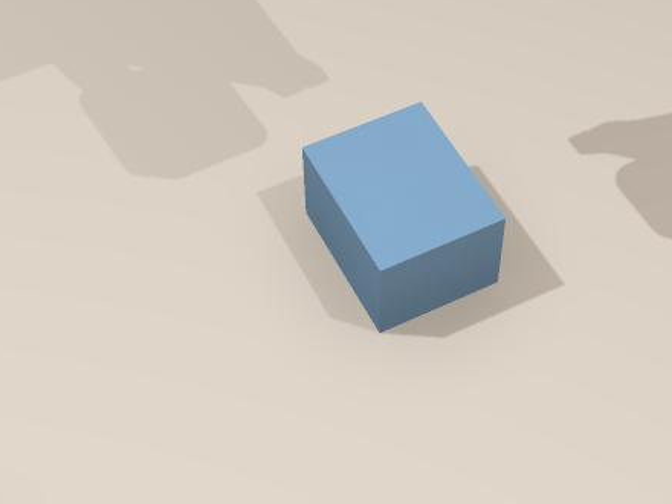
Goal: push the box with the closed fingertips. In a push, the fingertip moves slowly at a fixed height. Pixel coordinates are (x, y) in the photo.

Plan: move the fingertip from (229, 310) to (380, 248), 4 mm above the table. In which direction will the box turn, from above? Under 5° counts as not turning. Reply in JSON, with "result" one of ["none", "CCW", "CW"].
{"result": "none"}
